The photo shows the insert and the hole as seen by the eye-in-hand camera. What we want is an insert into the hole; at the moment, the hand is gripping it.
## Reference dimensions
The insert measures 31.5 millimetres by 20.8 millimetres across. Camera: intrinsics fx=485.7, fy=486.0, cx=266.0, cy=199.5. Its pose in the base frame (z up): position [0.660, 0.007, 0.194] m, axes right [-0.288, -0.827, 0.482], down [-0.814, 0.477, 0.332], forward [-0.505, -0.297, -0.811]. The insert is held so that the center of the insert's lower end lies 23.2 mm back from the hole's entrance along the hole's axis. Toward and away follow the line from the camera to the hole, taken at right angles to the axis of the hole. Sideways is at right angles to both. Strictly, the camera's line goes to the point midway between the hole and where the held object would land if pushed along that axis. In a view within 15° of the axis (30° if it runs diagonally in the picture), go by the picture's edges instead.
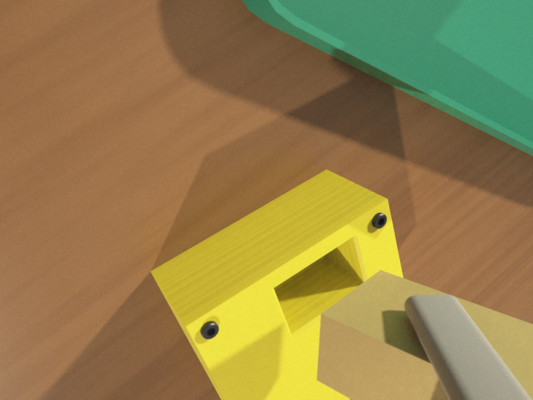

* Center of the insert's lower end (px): (350, 321)
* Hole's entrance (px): (323, 287)
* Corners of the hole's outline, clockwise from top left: (275, 289), (354, 238), (366, 285), (293, 336)
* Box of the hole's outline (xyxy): [275, 238, 366, 336]
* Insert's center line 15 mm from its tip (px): (399, 343)
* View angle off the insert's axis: 67°
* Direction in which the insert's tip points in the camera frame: [-0.76, -0.23, 0.61]
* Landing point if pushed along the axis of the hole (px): (305, 283)
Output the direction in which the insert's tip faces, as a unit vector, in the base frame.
[0.10, 0.34, -0.94]
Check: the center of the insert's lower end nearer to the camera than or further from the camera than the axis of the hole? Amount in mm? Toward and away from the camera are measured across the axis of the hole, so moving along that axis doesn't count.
7.7 mm nearer
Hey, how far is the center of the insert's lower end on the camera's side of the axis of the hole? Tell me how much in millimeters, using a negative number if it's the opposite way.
7.7
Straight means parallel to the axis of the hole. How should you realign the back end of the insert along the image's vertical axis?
Tilt it down
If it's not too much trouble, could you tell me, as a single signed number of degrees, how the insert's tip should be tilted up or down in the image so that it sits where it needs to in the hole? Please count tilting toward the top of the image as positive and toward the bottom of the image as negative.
+16°
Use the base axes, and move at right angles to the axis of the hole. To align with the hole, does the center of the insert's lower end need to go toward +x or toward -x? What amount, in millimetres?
5.9 mm -x
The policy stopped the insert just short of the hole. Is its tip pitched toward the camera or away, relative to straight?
Its tip is pitched toward the camera.
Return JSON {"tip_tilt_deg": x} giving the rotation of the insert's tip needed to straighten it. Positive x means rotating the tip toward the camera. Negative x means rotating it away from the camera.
{"tip_tilt_deg": -14}
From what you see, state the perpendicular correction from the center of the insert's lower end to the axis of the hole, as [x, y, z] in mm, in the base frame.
[-5.9, -5.7, 0.0]
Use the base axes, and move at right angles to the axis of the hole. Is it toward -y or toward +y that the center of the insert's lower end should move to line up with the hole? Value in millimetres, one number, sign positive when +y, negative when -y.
-5.7
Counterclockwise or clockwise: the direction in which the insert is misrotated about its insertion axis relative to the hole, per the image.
clockwise
